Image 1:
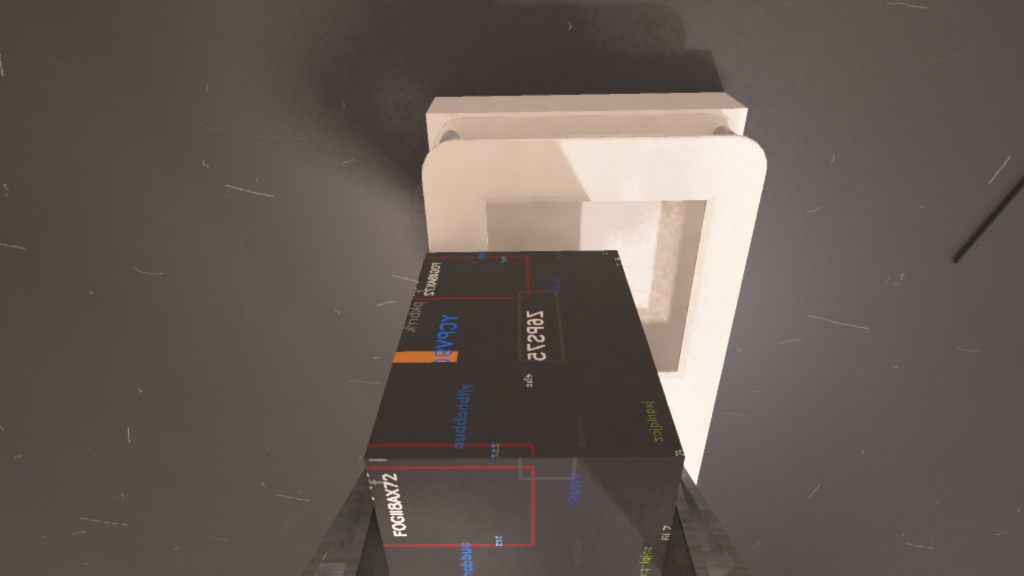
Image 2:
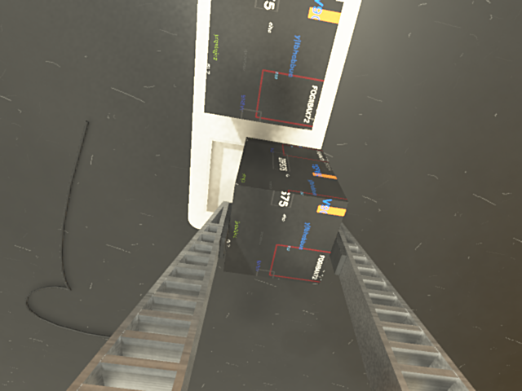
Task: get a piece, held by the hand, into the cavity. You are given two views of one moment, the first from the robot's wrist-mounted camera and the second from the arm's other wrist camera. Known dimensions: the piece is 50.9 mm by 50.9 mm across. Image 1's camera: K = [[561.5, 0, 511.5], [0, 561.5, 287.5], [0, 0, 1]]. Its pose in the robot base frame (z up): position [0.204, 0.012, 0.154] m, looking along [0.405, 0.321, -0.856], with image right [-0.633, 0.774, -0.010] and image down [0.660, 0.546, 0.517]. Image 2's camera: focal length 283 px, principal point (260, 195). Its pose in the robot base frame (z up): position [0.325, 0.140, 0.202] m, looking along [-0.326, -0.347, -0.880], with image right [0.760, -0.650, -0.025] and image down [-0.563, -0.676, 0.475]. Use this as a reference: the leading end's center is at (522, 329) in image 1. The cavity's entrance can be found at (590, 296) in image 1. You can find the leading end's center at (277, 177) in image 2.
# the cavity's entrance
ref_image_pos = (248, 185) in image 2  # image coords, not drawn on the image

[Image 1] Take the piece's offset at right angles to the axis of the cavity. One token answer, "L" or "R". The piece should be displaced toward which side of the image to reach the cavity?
R
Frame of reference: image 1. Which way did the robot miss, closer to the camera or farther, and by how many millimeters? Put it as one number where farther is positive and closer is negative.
+7.8 mm
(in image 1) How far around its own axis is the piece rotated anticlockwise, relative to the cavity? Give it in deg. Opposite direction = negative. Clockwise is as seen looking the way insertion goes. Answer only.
0
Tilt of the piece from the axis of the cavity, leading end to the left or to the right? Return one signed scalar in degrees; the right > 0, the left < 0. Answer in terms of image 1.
0
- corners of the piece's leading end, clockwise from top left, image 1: (426, 252), (617, 249), (604, 395), (442, 396)
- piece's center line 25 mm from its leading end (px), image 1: (523, 386)
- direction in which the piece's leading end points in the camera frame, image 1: [0.01, -0.52, 0.86]
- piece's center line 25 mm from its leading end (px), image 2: (278, 194)
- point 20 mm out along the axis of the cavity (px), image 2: (246, 198)
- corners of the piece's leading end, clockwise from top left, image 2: (246, 136), (322, 149), (304, 213), (236, 203)
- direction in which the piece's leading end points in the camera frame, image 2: [0.03, -0.48, 0.88]
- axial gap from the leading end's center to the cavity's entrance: 1.4 mm
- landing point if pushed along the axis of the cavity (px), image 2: (277, 176)
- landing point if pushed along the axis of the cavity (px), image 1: (522, 326)
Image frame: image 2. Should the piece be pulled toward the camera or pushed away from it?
pushed
